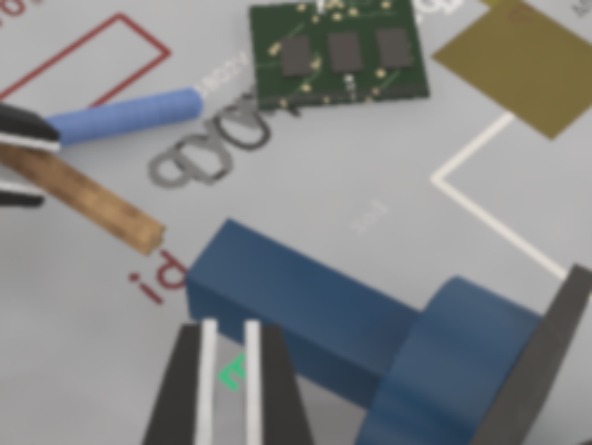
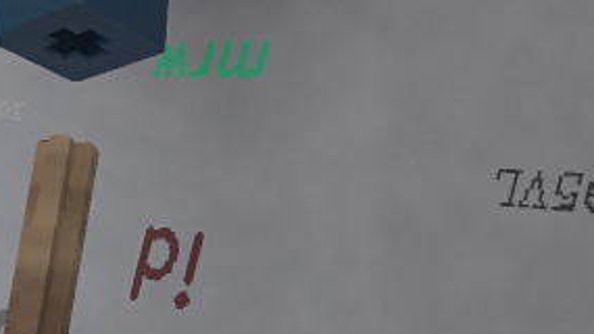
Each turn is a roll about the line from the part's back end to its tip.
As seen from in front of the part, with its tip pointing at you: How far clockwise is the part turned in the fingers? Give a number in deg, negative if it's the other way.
+19

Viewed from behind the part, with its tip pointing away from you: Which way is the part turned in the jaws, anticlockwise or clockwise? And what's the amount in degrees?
19 degrees anticlockwise

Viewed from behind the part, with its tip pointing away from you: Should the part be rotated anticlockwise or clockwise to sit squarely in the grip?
clockwise

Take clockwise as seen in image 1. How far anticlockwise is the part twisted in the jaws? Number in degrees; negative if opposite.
-19
